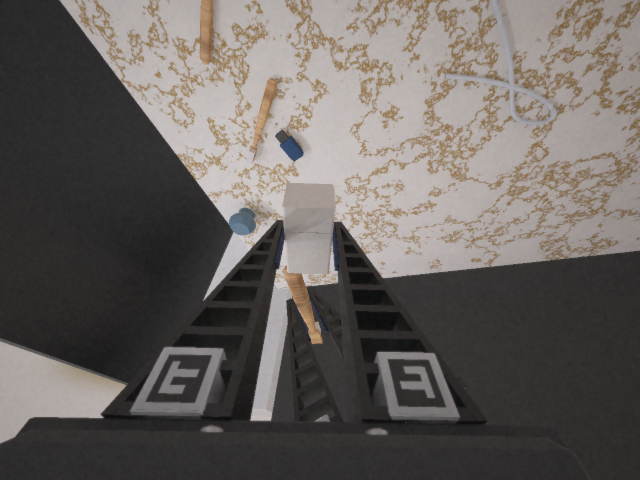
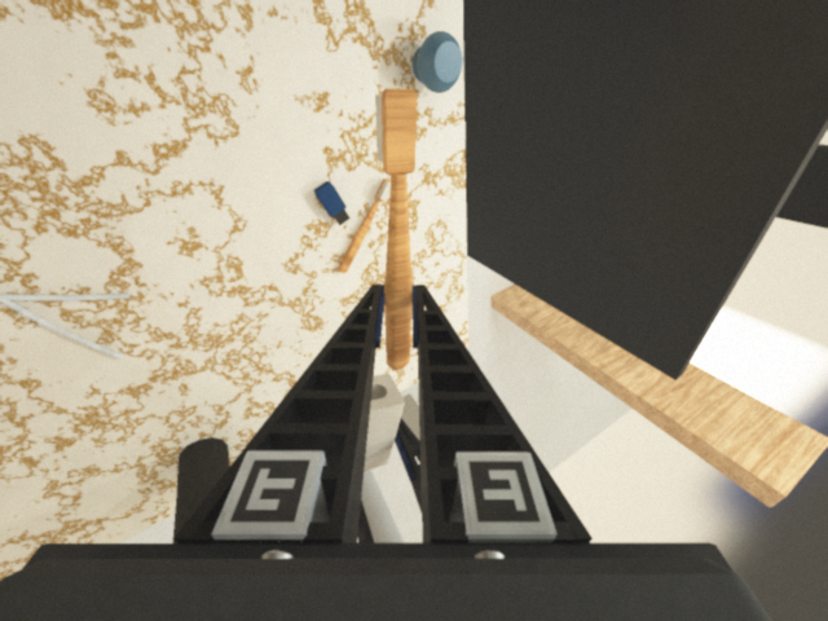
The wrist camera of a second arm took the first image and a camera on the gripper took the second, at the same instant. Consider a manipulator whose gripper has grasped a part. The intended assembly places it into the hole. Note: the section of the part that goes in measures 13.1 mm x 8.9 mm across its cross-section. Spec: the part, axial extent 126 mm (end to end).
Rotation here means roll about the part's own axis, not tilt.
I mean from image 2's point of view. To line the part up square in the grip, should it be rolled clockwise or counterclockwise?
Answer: Clockwise
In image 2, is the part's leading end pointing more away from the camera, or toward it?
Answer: Away
